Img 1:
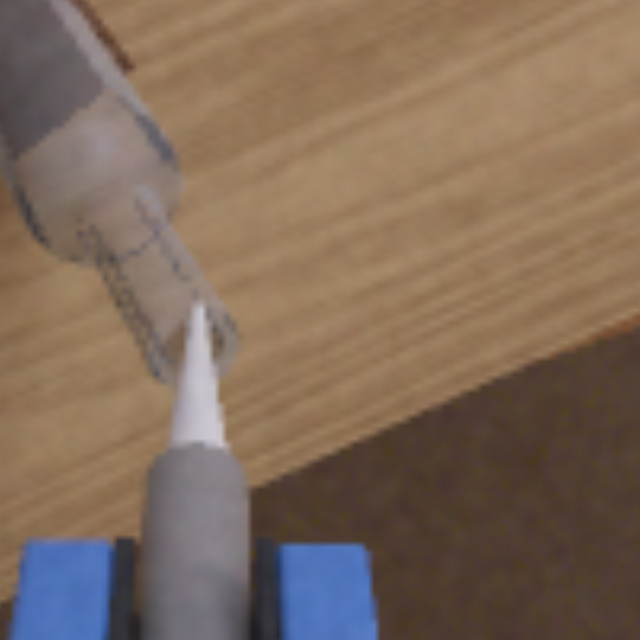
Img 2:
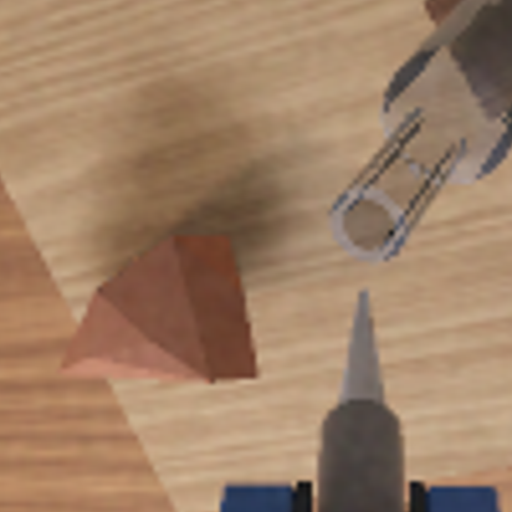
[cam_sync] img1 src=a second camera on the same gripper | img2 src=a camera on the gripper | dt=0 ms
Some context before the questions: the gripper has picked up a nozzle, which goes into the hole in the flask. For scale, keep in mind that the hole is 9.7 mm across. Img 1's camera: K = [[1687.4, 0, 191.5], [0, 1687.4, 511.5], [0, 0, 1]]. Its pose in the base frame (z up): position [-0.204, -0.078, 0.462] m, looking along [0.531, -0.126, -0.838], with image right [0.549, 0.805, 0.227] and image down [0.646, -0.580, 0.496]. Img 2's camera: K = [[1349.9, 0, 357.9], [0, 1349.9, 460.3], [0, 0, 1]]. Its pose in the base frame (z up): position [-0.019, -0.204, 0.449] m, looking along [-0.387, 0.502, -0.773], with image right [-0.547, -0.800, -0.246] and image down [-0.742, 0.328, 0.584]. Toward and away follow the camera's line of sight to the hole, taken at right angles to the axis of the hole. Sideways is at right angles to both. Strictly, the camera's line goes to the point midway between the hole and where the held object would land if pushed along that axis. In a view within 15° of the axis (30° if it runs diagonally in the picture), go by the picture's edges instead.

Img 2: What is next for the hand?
Swing the nozzle's tail end 16° left, pivoting on its tip. Shift the nozzle 1.1 mm left and 10.4 mm up in the image. Then guide it straight in.
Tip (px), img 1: x=198, y=309
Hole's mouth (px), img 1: x=193, y=348
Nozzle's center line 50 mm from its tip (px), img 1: x=195, y=496
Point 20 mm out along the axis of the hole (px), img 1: x=231, y=414
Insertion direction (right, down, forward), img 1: [-0.27, -0.55, 0.79]
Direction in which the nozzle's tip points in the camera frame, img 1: [0.01, -0.56, 0.83]
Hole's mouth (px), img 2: x=368, y=225
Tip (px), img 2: x=363, y=293
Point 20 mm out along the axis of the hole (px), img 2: x=334, y=269
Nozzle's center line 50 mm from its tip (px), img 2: x=361, y=442
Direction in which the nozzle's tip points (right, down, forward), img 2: [0.01, -0.56, 0.83]
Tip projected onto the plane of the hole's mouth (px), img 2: x=373, y=278
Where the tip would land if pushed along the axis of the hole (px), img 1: x=186, y=289

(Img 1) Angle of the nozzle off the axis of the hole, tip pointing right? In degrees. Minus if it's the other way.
14

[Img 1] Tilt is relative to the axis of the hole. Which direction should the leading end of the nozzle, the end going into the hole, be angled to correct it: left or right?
left
